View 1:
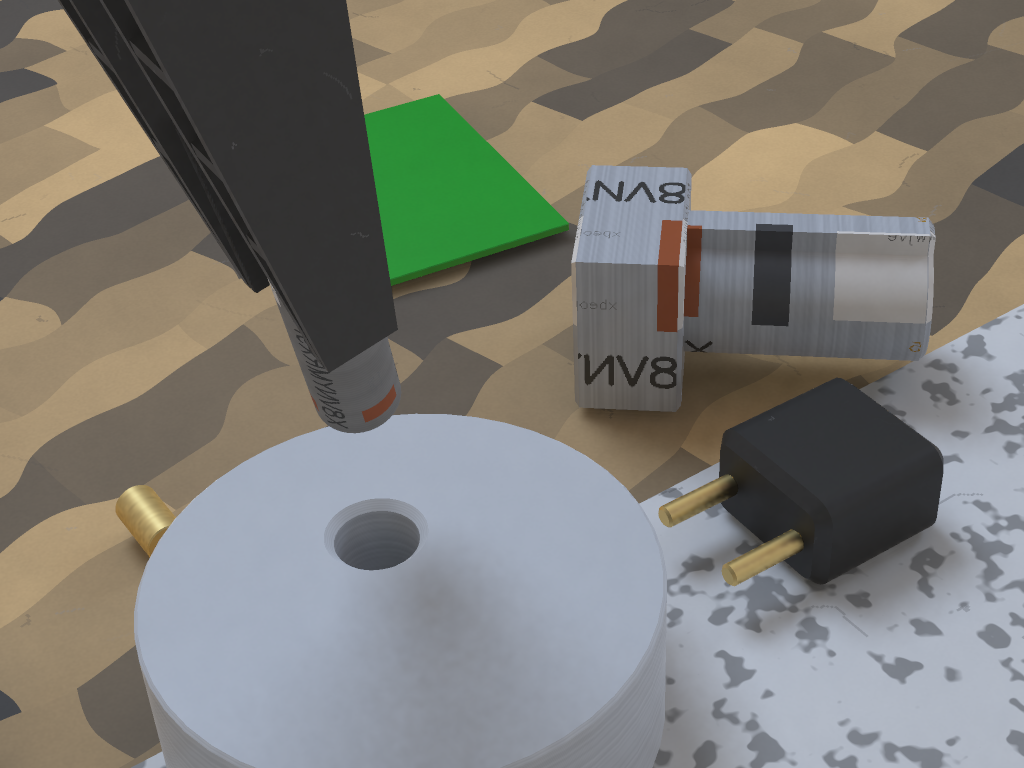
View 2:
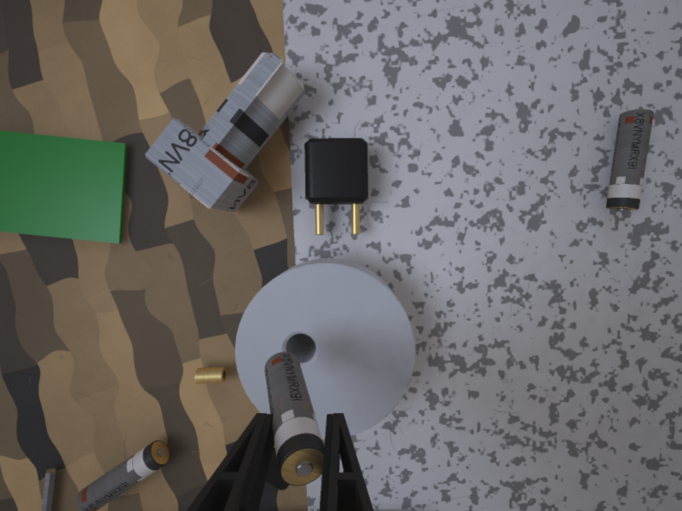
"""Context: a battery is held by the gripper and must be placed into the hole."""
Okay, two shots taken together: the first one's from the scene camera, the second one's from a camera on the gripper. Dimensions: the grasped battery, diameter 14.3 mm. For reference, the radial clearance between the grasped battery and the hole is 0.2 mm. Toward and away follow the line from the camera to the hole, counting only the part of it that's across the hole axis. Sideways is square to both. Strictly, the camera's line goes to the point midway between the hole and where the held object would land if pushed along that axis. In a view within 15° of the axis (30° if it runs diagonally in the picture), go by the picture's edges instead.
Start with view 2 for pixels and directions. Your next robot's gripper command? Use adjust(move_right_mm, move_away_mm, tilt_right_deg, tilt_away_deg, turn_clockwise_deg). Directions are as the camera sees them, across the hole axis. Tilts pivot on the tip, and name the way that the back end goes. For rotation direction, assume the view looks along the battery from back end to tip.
adjust(4.3, -0.1, -21, -6, 0)
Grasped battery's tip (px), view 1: (358, 395)
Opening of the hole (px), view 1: (376, 533)
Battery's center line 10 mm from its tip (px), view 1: (347, 364)
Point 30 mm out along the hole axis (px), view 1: (358, 395)
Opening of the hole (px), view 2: (300, 349)
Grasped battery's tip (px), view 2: (282, 366)
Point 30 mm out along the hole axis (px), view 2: (290, 373)
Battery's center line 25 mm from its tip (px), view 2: (291, 407)
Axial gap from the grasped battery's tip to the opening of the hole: 26.6 mm
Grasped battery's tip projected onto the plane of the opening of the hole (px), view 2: (292, 346)
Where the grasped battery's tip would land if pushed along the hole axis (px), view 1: (373, 516)

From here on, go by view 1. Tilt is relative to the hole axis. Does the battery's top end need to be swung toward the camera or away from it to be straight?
The top end needs to be swung away from the camera.

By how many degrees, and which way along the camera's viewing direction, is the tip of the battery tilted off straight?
21.0° away from the camera

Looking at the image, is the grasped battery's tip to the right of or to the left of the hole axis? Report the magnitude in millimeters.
0.1 mm left
